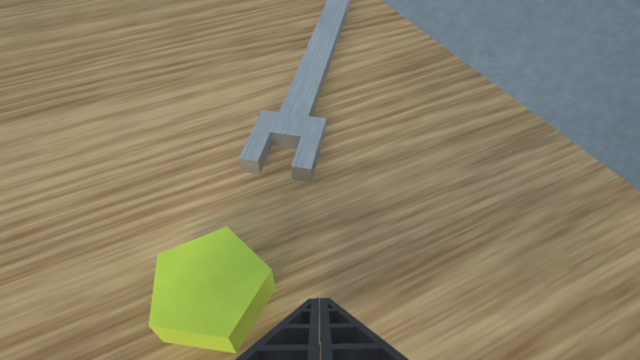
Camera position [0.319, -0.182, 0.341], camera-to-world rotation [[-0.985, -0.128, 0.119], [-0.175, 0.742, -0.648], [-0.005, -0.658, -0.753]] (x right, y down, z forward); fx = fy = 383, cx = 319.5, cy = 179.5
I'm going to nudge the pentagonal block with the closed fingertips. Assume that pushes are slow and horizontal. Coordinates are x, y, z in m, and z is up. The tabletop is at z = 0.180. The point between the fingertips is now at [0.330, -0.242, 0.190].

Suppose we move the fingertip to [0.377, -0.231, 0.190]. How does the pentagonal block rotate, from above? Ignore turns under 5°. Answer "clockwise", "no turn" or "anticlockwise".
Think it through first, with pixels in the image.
The push goes from [319, 312] to [198, 320].
In the image, it goes mostly left.
The center of mass is at [212, 289].
The push's line passes below the center of mass.
Pushing left, below the center of mass, turns it clockwise.
Answer: clockwise

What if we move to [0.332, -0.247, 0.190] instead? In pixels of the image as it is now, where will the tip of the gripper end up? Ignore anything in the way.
[316, 301]

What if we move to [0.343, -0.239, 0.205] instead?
[284, 299]

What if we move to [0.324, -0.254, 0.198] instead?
[339, 279]

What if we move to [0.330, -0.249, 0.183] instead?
[322, 302]
